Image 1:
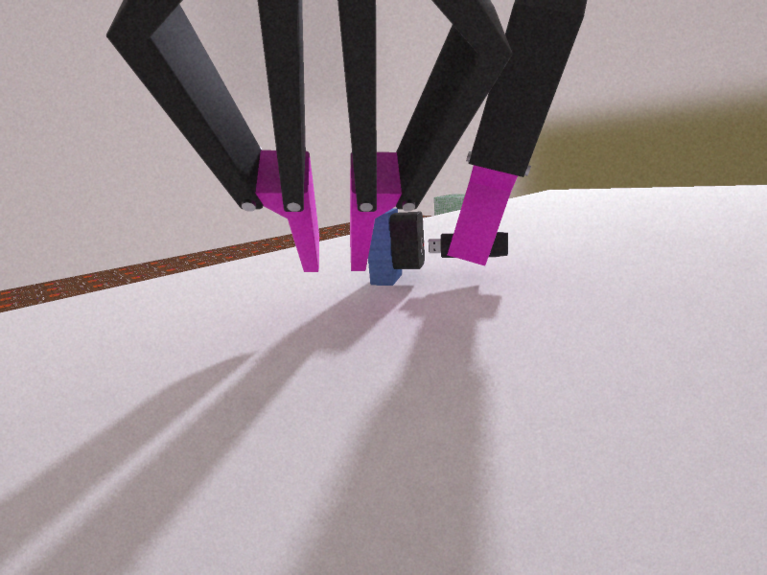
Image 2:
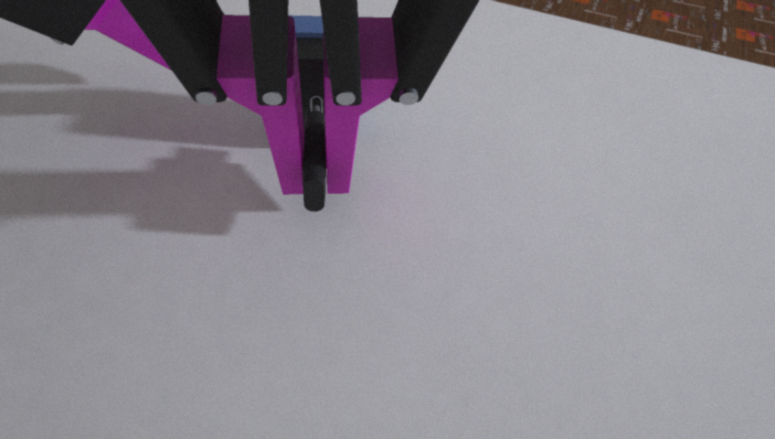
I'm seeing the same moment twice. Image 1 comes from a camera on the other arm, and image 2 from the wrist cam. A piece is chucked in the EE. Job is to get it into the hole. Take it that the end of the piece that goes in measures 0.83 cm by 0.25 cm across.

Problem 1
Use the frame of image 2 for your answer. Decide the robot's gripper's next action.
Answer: It's lined up and straight, so slide it straight in.
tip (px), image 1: (428, 246)
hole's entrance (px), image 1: (421, 246)
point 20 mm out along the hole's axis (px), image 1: (458, 245)
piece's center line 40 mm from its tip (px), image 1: (503, 244)
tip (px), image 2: (316, 115)
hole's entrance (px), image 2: (316, 108)
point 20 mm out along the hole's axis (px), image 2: (315, 142)
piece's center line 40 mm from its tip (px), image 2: (314, 191)
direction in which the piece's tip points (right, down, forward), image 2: [-0.07, -0.69, 0.72]
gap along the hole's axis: 3.9 mm
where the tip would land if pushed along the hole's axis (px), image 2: (316, 108)
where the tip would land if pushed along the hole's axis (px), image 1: (421, 246)
